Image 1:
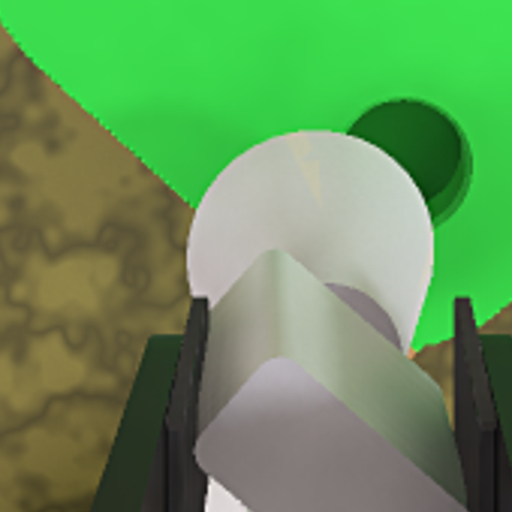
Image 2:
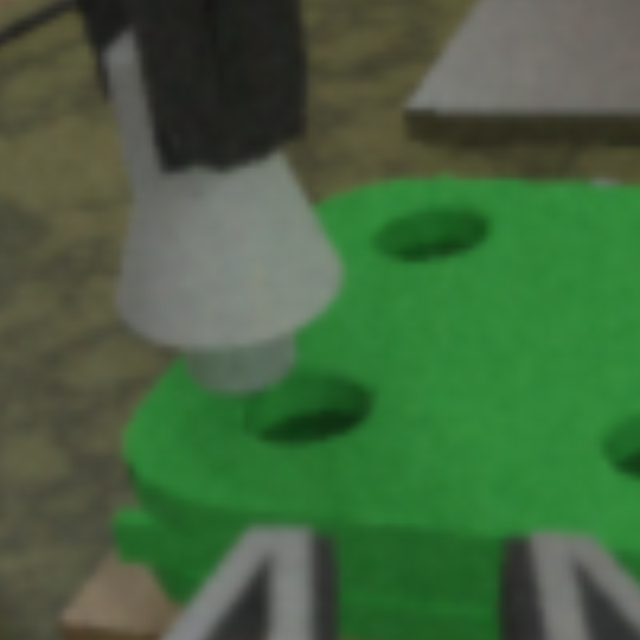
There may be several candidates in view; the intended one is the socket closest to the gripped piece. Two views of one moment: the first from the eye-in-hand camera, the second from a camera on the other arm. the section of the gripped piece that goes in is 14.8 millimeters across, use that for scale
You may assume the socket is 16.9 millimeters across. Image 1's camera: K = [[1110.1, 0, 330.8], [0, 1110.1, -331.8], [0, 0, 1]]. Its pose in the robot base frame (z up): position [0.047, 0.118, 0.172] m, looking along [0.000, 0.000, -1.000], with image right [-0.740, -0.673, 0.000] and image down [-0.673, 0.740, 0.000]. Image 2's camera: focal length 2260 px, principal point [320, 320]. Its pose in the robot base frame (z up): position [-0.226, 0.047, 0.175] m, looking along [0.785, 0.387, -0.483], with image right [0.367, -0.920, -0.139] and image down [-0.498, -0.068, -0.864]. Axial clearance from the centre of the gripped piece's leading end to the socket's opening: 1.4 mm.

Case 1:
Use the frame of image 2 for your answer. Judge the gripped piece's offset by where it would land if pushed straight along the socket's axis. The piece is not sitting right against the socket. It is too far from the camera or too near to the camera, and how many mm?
Too far from the camera, by 11 mm.
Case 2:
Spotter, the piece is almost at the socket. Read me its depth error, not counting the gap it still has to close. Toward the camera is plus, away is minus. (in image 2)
-11 mm
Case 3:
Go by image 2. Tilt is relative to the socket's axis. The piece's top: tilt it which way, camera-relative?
Away from the camera.
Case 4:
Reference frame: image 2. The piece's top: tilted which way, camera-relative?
Toward the camera.
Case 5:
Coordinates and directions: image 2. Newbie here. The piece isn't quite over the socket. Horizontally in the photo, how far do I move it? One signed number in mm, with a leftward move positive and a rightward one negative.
-7 mm
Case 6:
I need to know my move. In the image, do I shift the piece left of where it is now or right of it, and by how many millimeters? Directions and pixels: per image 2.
Right of it, 7 mm
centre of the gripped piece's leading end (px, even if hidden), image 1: [306, 204]
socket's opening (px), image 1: [402, 166]
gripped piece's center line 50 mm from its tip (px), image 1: [337, 485]
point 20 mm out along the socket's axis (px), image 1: [414, 244]
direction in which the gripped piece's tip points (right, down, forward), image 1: [-0.08, 0.00, 1.00]
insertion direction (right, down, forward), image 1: [0.00, 0.00, 1.00]
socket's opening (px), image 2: [306, 405]
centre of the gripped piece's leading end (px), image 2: [241, 363]
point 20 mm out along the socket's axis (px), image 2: [283, 269]
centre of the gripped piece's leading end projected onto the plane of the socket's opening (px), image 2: [243, 372]
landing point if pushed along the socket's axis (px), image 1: [306, 198]
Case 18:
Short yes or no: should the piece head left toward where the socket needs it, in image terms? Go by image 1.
No
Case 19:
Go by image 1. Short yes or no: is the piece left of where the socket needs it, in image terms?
Yes
